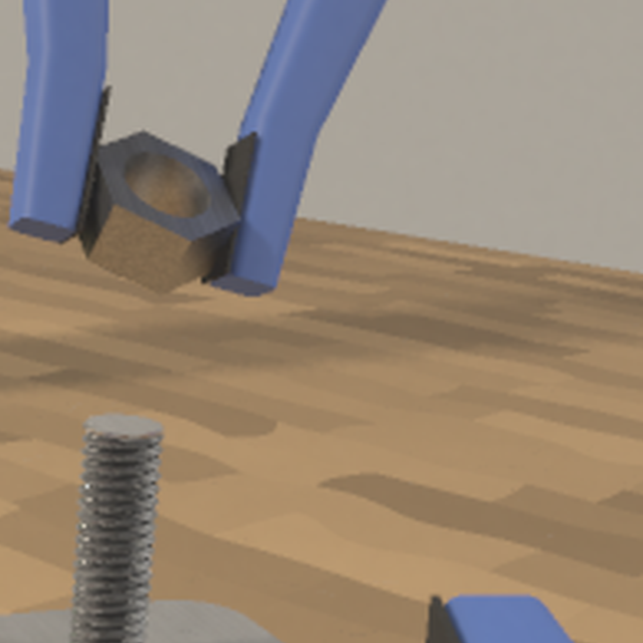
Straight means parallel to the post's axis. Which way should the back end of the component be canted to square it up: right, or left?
It should be canted left.
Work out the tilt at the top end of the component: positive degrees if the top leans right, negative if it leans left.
+19°
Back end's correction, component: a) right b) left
b
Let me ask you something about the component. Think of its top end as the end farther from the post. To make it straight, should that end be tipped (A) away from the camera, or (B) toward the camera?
A
